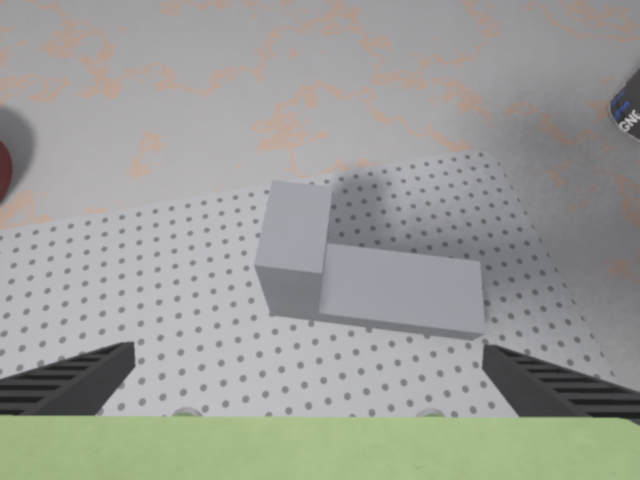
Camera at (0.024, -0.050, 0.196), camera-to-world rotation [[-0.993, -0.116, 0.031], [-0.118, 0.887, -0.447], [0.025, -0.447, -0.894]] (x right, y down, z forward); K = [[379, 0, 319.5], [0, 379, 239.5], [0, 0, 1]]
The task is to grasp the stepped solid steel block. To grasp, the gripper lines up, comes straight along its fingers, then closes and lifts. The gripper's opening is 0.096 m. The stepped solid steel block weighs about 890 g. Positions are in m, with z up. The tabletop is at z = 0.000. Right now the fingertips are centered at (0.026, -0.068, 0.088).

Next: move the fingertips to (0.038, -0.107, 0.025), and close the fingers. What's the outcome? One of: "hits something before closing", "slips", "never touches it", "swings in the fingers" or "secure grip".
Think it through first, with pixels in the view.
Open fingertips: (191, 290) and (395, 292)
Their height above the table: 0.025 m
Way in: clear.
The fingers overlap it by 0.018 m from their tips.
Width at the pads: 0.025 m
Once gripped, the pads press on it head-on.
Weight: about 890 g
Center of mass: (344, 274)
The pads can hold that.
Answer: secure grip

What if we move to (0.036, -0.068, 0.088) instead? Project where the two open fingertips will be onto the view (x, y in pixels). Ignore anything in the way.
(98, 349) and (445, 352)

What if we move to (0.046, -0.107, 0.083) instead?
(119, 229) and (407, 233)

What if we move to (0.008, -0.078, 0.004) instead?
(249, 368) and (448, 370)

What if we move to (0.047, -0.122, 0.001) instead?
(196, 277) and (372, 279)
